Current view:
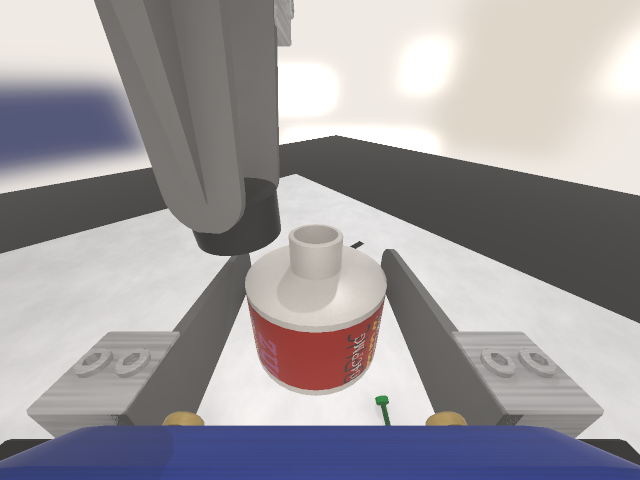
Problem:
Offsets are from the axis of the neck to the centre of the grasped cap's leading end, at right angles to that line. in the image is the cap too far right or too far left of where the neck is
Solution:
too far left
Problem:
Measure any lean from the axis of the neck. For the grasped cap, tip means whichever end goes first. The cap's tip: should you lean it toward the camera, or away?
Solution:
toward
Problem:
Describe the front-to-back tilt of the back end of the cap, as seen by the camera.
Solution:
Leaning toward the camera
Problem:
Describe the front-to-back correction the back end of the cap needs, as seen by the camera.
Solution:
Leaning away from the camera
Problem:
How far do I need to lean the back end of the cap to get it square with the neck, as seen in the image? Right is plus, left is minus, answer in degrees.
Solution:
2.0°
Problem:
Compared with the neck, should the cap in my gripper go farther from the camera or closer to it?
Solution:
It should go farther from the camera.
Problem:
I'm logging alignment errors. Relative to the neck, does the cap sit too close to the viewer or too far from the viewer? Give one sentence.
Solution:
It sits too close to the viewer.
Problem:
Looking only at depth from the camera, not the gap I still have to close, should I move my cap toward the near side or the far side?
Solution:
Toward the far side.
